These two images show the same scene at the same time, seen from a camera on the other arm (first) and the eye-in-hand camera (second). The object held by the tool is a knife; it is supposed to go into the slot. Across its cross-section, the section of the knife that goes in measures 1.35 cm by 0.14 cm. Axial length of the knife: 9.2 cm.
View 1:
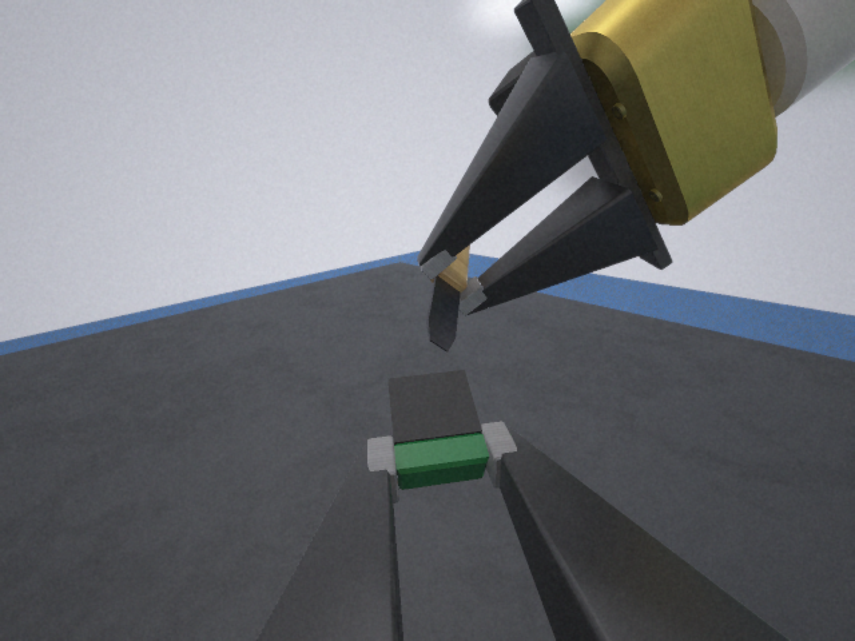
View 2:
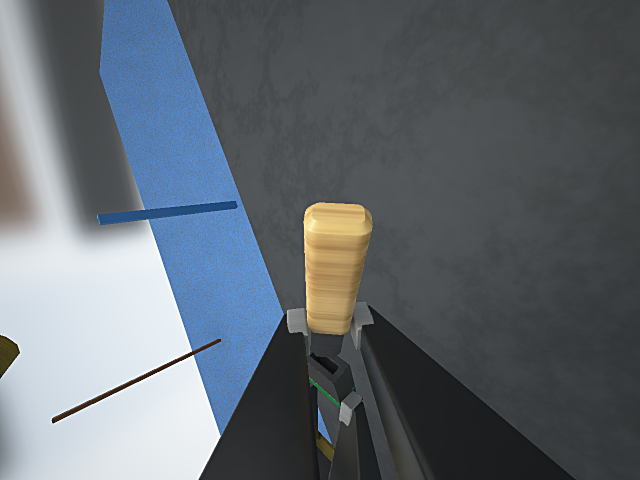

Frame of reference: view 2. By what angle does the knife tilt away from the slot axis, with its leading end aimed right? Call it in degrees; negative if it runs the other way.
-8
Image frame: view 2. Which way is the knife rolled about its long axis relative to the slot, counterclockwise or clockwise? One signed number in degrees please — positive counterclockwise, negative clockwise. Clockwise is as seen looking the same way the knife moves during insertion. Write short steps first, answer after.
Across its leading end, its midline runs from [316, 355] to [334, 357]
Matched to the slot, that would run from [318, 350] to [332, 362]
So it's rolled about 38° counterclockwise
=> 38
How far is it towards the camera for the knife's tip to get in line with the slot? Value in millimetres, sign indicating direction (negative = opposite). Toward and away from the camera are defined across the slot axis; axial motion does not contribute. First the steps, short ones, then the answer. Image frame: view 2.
View 2: leading end at [325, 356], slot at [324, 360]
View 1: leading end at [438, 346], slot at [426, 384]
Let g be the gap along the axis, d the offset away from view 2's camera, and s the offset to the right in view 2
s ≈ 1.3 mm
In view 2 it looks 1.4 mm out along the axis: 0.52 g + 0.85 d - 0.01 s = 1.4
In view 1 it looks 12.8 mm out along the axis: 0.82 g - 0.23 d - 0.52 s = 12.8
Solving: g = 14.4 mm, d = -7.2 mm
=> -7.2
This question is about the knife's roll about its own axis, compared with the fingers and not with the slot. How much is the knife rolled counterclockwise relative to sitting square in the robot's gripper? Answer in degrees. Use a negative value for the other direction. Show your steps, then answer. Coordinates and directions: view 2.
Across its leading end, its midline runs from [316, 355] to [334, 357]
Square in the fingers, that would run from [316, 357] to [333, 355]
So it's rolled about 11° clockwise
=> -11
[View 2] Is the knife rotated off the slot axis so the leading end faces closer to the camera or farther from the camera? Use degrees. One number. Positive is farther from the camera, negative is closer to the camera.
14
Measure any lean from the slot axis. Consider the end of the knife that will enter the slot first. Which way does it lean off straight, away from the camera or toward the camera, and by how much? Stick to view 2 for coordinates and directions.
Away from the camera, 14°
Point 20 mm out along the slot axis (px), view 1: [418, 341]
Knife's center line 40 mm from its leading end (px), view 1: [448, 278]
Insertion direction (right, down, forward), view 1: [0.14, 0.71, -0.69]
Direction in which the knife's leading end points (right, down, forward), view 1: [-0.15, 0.71, -0.69]
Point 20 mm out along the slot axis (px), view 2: [316, 338]
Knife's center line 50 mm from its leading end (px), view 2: [330, 303]
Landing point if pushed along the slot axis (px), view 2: [330, 371]
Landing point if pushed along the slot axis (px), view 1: [446, 378]
